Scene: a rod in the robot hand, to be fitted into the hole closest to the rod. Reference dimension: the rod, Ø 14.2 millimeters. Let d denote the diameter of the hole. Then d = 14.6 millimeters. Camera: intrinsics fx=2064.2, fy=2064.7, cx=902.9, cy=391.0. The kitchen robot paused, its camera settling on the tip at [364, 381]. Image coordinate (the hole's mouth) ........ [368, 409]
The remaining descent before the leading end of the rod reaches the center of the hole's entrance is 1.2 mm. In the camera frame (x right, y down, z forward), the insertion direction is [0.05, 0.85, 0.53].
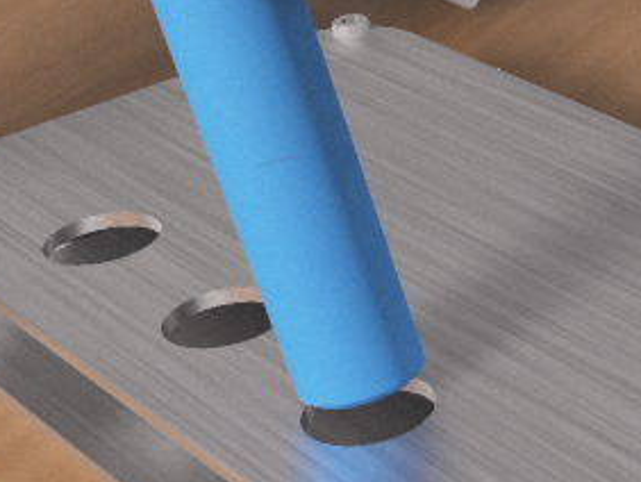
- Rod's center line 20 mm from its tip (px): [305, 215]
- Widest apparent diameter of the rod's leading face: 116 px
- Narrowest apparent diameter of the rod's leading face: 42 px
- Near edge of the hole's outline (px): [376, 443]
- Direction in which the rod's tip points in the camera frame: [0.20, 0.88, 0.44]
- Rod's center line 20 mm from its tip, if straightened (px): [328, 219]
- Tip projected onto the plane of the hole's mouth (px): [366, 391]
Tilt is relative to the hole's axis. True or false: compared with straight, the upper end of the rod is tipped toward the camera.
False
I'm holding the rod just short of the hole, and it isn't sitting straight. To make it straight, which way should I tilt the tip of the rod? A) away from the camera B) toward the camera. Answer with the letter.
A
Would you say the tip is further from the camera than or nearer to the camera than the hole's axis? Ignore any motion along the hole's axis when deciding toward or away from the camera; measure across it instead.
Further
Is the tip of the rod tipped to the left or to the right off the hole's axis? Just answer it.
Right
